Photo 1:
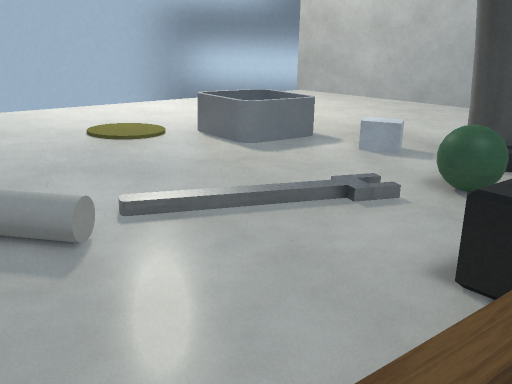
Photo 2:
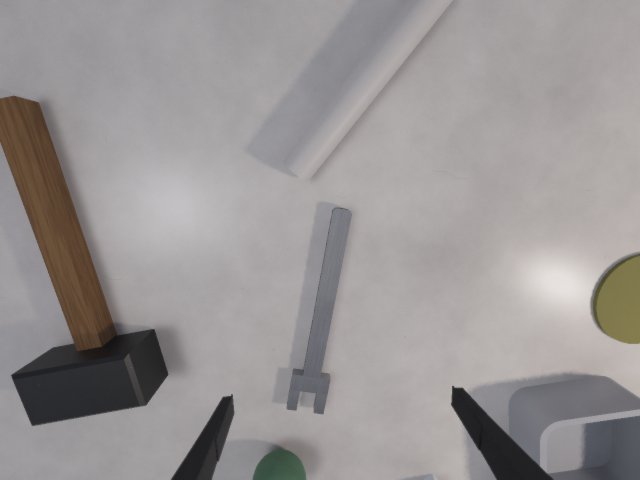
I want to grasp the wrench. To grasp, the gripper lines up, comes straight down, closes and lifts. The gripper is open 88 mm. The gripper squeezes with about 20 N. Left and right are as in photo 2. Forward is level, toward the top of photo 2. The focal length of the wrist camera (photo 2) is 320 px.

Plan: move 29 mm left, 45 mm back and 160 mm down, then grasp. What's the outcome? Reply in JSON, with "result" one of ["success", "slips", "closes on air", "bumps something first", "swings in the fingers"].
{"result": "success"}

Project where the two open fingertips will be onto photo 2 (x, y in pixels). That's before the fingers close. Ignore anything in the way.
(246, 325) and (342, 322)

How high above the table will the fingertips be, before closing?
6 mm

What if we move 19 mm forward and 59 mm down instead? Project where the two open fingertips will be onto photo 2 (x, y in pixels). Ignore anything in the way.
(256, 303) and (410, 298)

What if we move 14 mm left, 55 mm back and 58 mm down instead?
(237, 418) and (381, 412)
